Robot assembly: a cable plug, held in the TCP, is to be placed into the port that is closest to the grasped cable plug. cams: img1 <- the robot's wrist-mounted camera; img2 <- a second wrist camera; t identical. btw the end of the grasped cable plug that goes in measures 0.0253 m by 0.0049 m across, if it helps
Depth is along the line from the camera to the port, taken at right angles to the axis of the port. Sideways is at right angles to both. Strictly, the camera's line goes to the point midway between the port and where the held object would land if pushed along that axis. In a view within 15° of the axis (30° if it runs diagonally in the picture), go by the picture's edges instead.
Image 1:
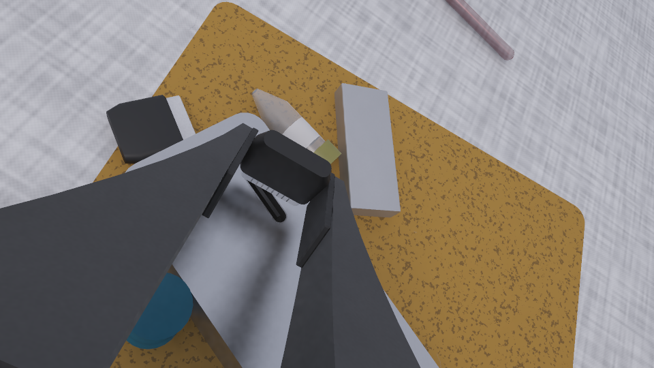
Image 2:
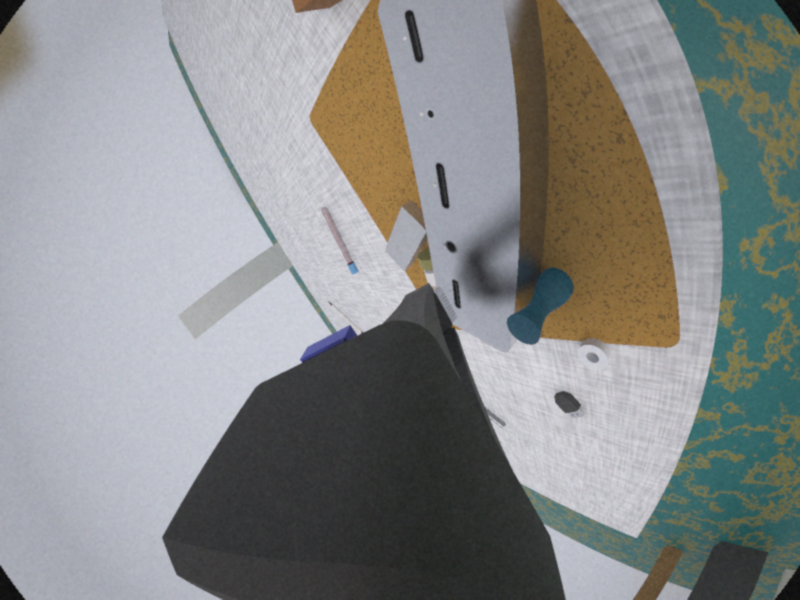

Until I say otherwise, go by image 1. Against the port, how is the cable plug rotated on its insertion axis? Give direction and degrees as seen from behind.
Anticlockwise 28°
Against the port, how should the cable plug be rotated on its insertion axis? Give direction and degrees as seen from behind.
Clockwise 28°
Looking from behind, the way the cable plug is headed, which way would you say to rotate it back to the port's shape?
Clockwise.
